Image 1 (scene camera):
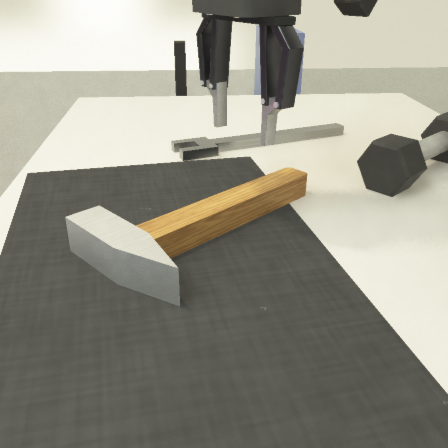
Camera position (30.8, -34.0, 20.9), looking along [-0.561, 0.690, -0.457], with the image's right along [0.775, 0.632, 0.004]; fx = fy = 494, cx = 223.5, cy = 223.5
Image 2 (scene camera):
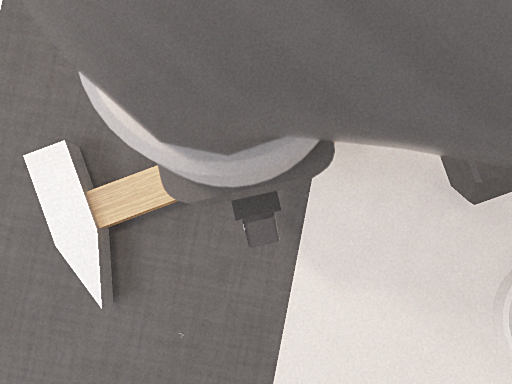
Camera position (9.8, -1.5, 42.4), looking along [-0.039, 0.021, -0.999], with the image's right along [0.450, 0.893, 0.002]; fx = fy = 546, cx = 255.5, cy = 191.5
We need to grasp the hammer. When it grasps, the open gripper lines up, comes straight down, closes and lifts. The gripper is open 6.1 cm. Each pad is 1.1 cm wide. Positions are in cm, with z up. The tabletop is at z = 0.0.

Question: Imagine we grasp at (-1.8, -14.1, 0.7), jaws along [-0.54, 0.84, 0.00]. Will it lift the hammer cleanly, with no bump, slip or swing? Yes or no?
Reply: No
